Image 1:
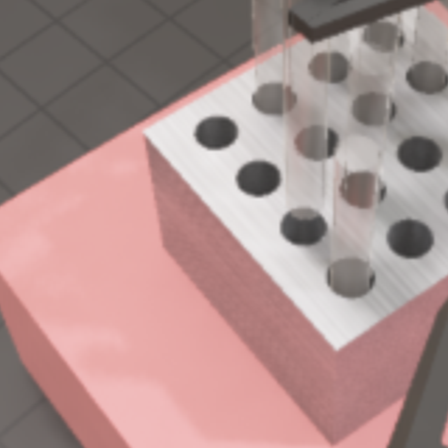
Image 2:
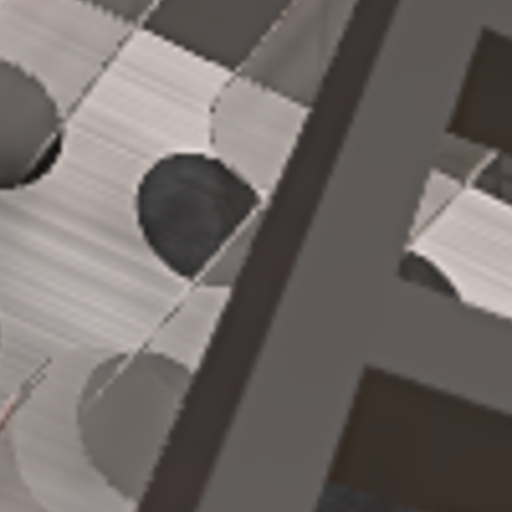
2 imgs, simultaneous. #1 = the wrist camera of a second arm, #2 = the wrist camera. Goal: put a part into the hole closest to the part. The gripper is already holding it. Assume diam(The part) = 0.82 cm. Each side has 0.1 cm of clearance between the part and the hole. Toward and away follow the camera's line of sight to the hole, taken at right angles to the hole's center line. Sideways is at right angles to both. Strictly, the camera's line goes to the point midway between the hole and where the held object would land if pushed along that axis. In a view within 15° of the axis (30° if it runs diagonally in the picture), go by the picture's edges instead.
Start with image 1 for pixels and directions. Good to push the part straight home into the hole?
Yes. It's lined up and straight, so guide it straight in.
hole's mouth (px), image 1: [303, 226]
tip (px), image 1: [305, 204]
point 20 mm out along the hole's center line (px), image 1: [303, 171]
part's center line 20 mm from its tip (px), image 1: [305, 146]
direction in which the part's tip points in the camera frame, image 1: [-0.03, 0.48, 0.88]
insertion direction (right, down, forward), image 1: [-0.03, 0.48, 0.88]
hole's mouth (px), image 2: [204, 218]
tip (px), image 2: [258, 141]
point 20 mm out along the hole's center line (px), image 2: [346, 49]
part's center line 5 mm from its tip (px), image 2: [294, 98]
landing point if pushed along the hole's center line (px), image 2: [196, 215]
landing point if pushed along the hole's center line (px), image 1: [305, 228]
